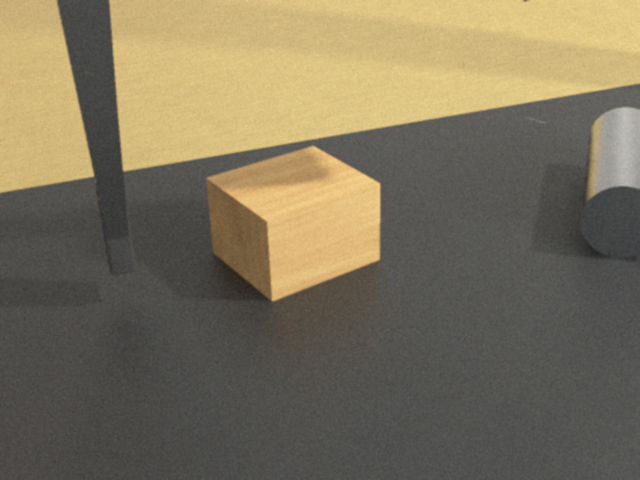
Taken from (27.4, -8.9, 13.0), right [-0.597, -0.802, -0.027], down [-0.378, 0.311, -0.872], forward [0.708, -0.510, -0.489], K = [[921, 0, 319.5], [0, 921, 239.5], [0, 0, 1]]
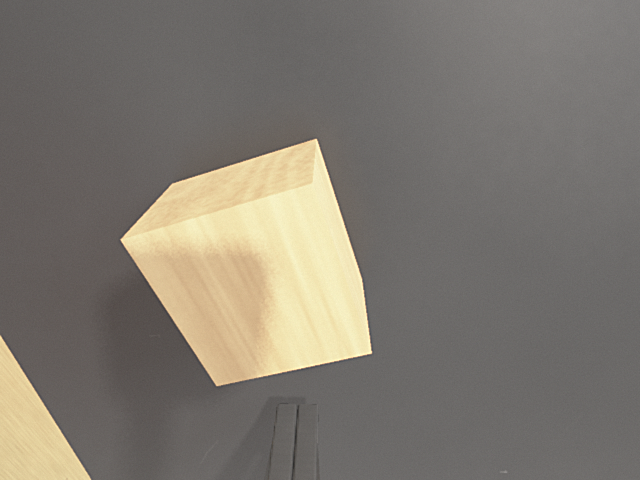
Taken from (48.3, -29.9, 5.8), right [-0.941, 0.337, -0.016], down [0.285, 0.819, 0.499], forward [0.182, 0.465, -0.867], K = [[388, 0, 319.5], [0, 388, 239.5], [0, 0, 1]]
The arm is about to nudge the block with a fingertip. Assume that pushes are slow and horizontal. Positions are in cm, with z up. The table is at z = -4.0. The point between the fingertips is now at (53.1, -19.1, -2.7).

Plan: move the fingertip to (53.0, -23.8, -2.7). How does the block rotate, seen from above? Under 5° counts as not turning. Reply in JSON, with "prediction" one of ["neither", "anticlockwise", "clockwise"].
{"prediction": "clockwise"}

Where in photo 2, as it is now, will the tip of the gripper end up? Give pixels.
(241, 311)

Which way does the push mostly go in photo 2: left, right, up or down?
up

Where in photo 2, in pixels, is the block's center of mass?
(266, 263)

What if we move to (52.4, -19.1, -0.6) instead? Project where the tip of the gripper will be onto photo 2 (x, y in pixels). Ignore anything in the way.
(315, 469)
